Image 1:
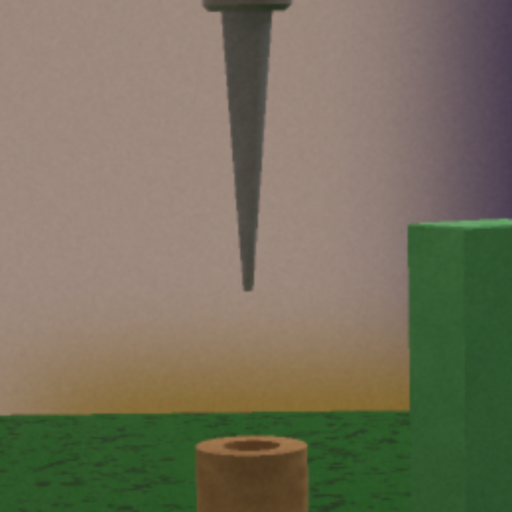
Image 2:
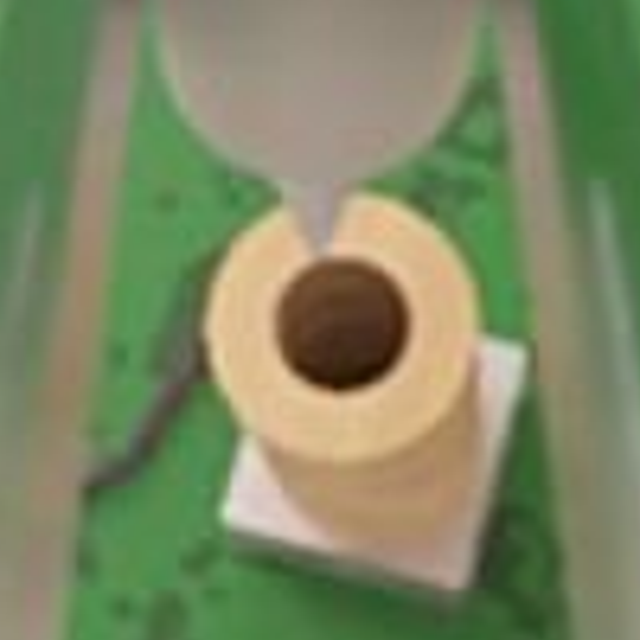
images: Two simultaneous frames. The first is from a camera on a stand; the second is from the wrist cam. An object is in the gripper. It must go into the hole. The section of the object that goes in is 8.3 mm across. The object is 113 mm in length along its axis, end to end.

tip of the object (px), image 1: (248, 290)
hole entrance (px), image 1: (251, 445)
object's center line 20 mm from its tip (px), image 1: (247, 169)
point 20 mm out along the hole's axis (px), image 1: (248, 326)
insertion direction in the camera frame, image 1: [0.03, 1.00, 0.09]
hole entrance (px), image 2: (342, 324)
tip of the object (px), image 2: (317, 244)
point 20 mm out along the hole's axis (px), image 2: (324, 265)
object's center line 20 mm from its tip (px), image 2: (317, 167)
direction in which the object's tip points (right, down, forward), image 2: [0.00, 0.33, 0.95]
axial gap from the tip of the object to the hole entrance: 26.0 mm
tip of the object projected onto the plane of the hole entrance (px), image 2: (340, 324)
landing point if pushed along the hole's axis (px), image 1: (251, 445)
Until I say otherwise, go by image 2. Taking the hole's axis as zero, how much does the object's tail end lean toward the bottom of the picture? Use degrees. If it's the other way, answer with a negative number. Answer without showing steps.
0
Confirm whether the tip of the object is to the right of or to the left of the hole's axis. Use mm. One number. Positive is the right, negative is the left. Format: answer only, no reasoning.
-0.1
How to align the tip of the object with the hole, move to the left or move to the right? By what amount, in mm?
0.1 mm right
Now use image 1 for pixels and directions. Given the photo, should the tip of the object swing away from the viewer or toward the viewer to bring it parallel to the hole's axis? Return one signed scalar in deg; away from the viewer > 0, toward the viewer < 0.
-4
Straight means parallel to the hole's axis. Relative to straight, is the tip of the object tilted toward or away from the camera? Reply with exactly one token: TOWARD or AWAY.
AWAY
